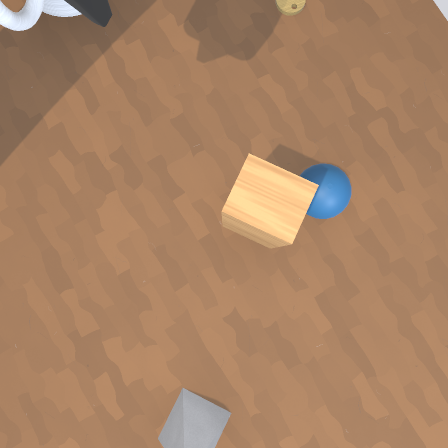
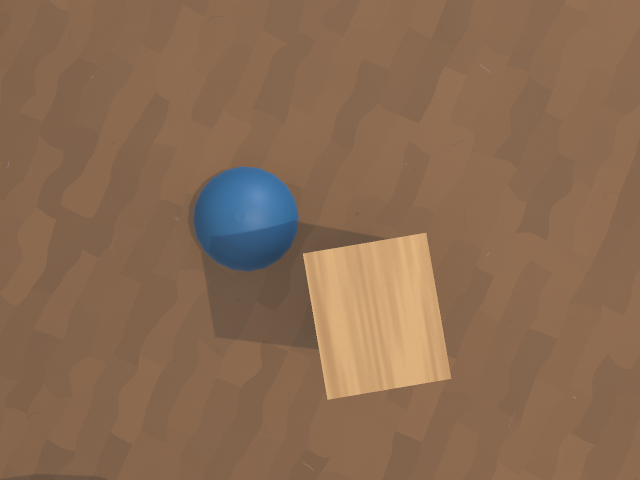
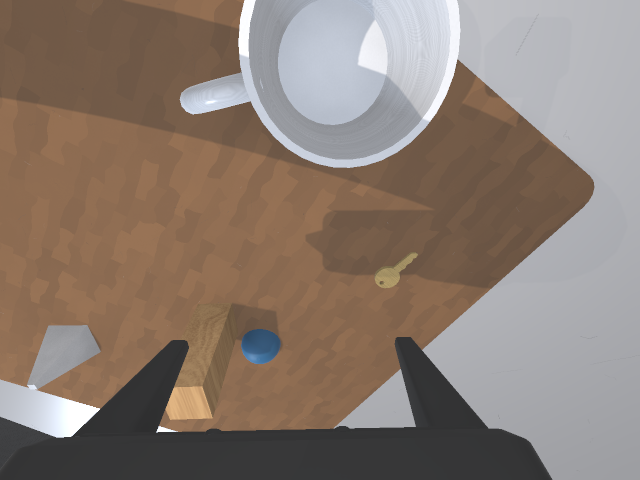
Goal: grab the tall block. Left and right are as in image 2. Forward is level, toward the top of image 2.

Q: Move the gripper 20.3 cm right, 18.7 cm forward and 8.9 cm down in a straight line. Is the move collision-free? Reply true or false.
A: false
